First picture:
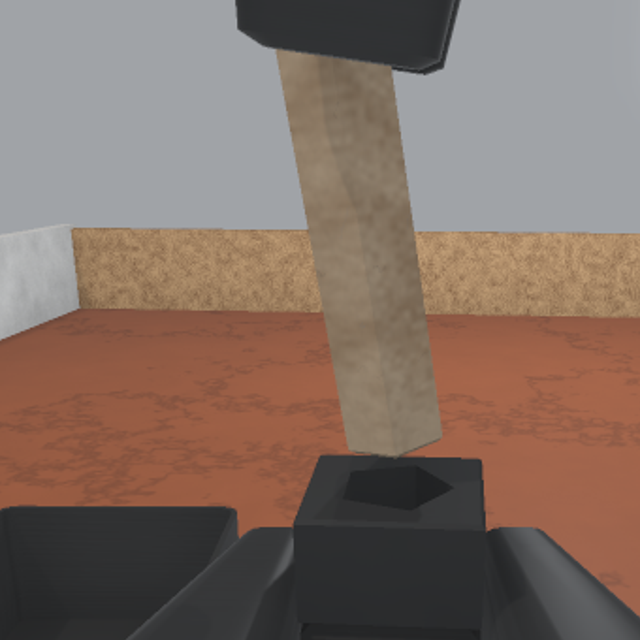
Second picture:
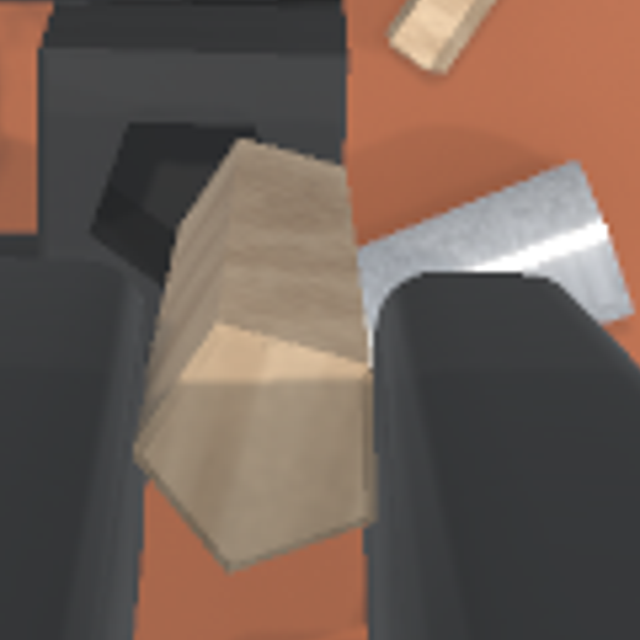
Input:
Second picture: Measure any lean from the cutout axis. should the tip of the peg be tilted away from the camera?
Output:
no
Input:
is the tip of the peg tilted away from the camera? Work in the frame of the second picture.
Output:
yes
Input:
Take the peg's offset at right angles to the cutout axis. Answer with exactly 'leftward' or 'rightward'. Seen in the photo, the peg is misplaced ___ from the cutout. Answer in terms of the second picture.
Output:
rightward
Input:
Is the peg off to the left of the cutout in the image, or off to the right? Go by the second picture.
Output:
It's off to the right.
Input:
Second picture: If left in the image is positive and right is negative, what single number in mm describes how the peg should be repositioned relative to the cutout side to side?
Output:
+4.5 mm
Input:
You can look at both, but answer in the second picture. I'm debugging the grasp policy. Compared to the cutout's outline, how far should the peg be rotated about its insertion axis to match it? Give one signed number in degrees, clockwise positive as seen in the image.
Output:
-14°
